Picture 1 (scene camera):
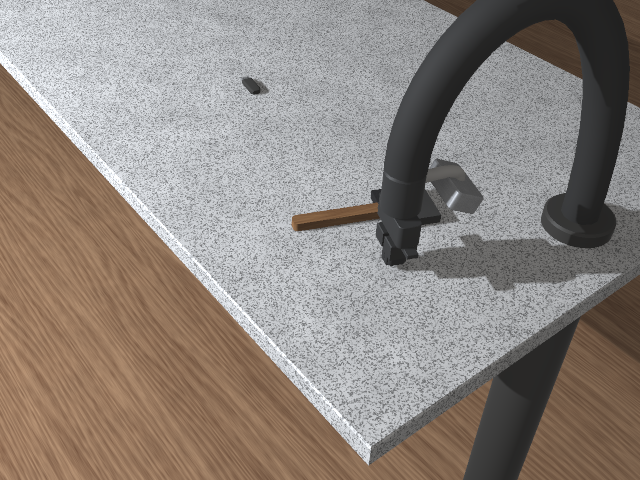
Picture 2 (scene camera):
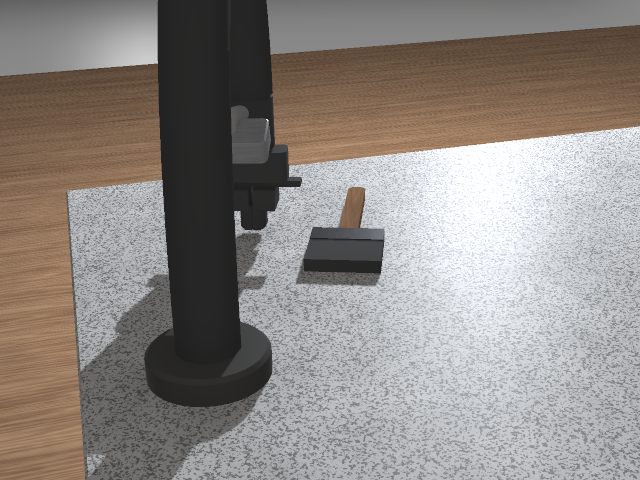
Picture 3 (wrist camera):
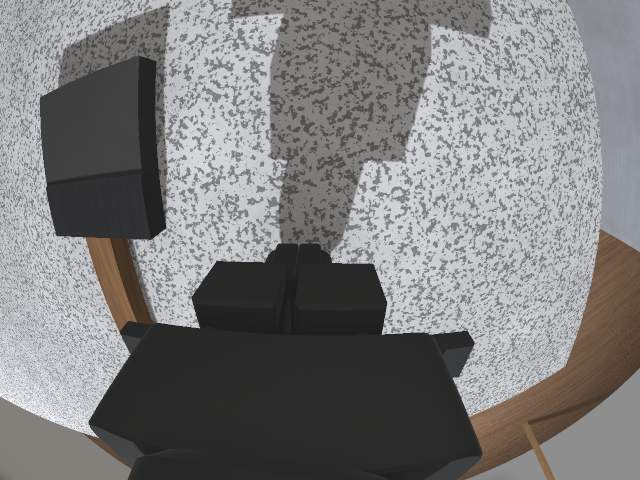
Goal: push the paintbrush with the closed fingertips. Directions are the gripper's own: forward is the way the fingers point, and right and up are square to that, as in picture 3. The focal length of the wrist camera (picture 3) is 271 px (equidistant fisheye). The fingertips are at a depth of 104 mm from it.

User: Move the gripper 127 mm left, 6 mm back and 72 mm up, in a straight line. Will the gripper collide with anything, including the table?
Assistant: Yes.

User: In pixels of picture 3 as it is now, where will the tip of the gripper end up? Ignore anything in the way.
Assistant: (37, 129)

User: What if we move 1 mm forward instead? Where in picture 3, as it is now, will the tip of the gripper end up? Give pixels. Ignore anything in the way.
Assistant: (301, 272)
